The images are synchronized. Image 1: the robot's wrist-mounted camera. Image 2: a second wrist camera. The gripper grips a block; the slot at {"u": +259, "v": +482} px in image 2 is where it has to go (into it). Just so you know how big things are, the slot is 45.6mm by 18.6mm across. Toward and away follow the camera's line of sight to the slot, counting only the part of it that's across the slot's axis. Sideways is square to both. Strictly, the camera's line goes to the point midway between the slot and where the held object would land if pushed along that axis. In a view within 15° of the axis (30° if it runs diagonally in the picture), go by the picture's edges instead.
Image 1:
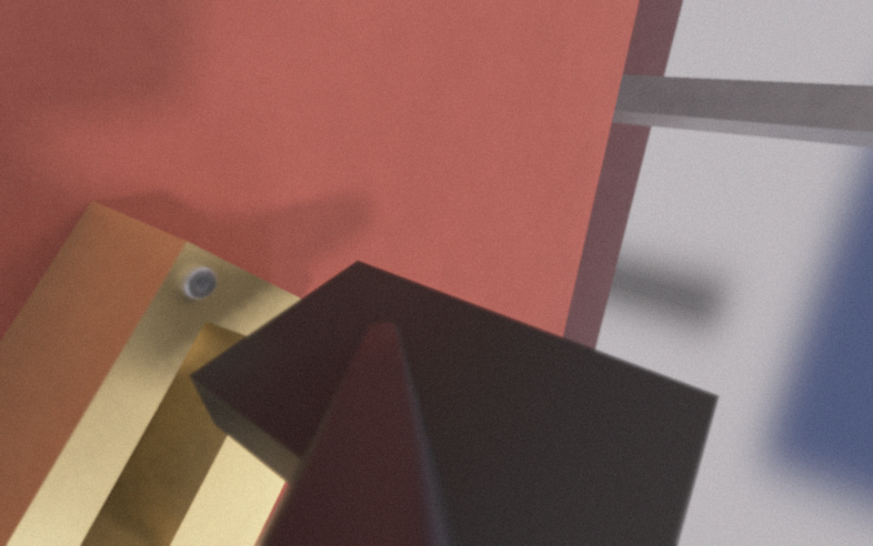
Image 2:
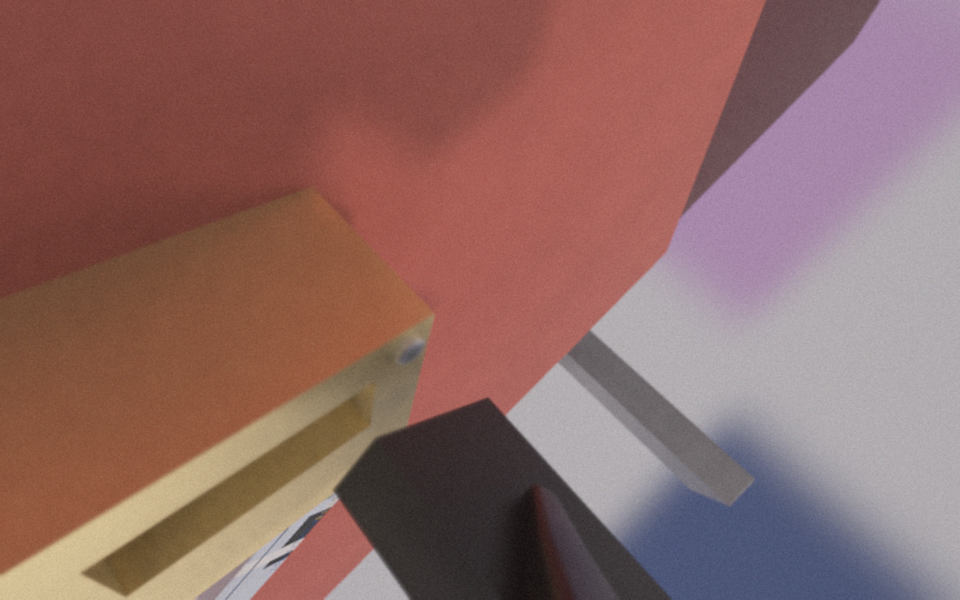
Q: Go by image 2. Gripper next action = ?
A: Twist the block 36.4° counterclockwise, as seen from its rear end. Shift the block 26.0 mm left and 8.4 mm toward the camera. Then push it straight in.
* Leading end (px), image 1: [293, 334]
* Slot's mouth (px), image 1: [184, 442]
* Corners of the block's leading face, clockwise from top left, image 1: [188, 375], [357, 260], [366, 305], [214, 425]
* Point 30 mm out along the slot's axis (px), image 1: [285, 527]
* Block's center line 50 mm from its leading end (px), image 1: [521, 458]
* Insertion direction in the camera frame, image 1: [-0.82, -0.27, 0.51]
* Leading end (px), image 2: [423, 435]
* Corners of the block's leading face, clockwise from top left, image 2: [375, 437], [488, 396], [454, 434], [332, 490]
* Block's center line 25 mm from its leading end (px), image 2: [512, 544]
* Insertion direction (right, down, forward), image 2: [-0.68, -0.66, 0.34]
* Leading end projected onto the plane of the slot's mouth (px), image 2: [390, 397]
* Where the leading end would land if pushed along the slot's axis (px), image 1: [262, 318]
